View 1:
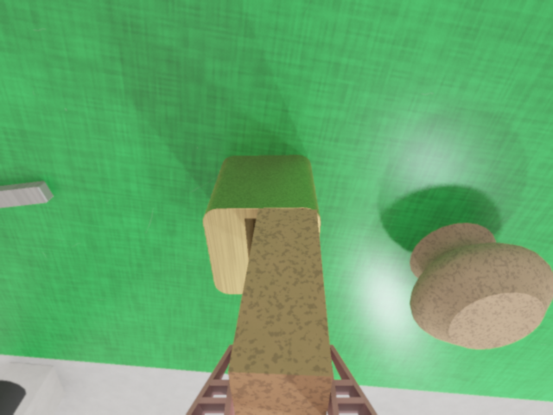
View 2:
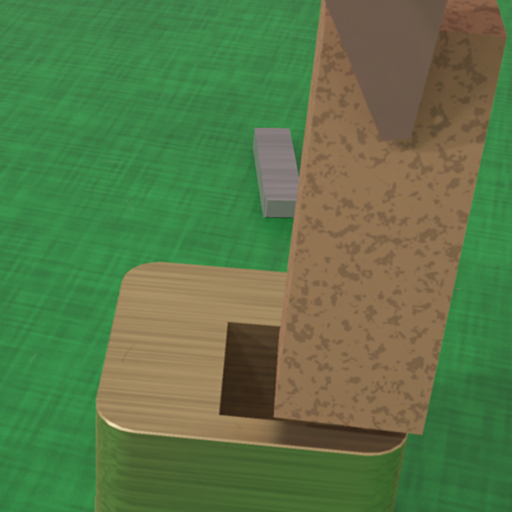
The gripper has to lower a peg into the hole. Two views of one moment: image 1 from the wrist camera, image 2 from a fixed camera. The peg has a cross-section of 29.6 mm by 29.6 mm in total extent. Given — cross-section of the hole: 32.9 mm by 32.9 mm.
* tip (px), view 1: [287, 232]
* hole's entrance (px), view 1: [276, 241]
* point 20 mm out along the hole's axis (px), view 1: [275, 267]
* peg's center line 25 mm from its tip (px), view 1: [285, 265]
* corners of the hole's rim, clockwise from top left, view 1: [244, 218], [306, 217], [304, 263], [248, 263]
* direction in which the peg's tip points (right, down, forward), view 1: [0.04, -0.54, 0.84]
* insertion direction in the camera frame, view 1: [0.00, -0.55, 0.83]
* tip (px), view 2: [347, 381]
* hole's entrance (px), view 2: [299, 373]
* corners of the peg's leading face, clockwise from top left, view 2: [279, 334], [414, 349], [422, 434], [273, 417]
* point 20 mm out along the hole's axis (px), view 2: [308, 298]
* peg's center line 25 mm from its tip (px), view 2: [363, 282]
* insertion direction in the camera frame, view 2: [0.00, 0.82, 0.58]
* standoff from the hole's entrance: 4 mm
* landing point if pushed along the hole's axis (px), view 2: [344, 395]
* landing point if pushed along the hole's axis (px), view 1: [287, 227]
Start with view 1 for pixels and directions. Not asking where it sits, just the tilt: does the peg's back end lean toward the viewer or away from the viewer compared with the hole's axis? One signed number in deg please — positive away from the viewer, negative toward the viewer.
-1
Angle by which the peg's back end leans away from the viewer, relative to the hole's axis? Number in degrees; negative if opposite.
-1
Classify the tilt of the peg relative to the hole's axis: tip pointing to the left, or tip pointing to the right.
right
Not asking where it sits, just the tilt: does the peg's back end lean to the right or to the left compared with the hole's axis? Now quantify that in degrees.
2° left
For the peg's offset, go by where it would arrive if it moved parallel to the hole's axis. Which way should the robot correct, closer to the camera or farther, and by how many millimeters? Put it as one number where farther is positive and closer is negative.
+10 mm
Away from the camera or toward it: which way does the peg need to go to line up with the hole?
away
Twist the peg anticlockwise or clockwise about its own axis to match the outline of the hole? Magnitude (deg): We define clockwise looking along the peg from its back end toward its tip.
1° anticlockwise
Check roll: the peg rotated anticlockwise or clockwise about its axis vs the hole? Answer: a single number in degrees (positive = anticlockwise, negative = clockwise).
-1
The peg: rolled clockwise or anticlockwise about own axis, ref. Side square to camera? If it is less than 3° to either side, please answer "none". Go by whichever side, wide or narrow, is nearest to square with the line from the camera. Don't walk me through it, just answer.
none
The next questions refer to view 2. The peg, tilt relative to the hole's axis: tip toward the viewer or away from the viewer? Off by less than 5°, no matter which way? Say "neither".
neither
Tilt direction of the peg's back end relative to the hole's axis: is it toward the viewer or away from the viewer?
away
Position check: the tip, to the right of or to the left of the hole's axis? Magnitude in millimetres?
10 mm right
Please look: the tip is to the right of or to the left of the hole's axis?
right
